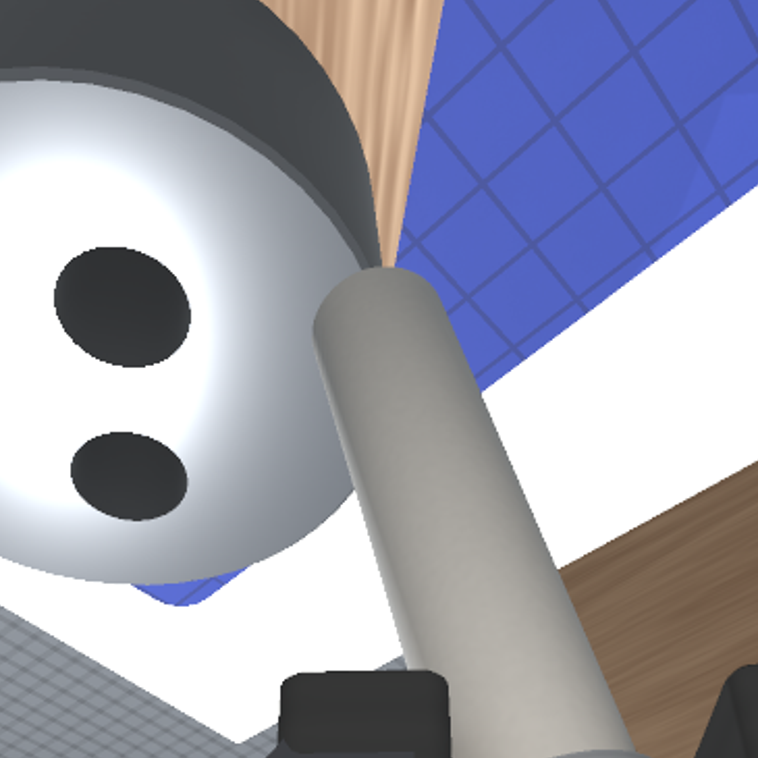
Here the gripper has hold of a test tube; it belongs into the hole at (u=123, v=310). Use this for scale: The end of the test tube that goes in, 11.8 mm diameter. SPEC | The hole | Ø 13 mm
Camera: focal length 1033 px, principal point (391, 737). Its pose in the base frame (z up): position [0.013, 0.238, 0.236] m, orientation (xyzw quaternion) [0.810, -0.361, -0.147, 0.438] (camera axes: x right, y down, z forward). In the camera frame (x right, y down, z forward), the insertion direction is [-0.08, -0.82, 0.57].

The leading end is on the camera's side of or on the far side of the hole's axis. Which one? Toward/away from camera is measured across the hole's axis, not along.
camera's side
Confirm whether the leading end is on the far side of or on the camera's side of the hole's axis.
camera's side
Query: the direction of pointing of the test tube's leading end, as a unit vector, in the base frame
[-0.10, 0.10, -0.99]
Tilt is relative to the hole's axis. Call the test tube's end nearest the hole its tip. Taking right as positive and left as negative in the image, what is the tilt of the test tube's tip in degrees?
-8°
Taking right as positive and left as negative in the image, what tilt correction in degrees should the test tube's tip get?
8°
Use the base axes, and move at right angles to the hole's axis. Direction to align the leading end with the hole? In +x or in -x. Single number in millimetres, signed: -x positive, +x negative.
20
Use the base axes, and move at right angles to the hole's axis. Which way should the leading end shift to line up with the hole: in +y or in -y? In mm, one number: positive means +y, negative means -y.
13
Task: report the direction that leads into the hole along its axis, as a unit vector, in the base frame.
[0.00, 0.00, -1.00]
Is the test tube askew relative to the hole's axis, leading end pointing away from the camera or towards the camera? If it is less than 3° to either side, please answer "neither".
neither
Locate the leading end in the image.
(376, 324)
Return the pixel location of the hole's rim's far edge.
(128, 367)
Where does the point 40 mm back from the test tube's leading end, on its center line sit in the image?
(502, 673)
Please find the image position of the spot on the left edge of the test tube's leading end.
(316, 325)
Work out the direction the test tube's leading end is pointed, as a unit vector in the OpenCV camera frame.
[-0.21, -0.80, 0.56]
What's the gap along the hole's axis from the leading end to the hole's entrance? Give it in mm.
12 mm
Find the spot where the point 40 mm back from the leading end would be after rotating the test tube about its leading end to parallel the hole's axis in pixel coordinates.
(419, 685)
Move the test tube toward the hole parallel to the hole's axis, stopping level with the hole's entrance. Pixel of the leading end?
(367, 247)
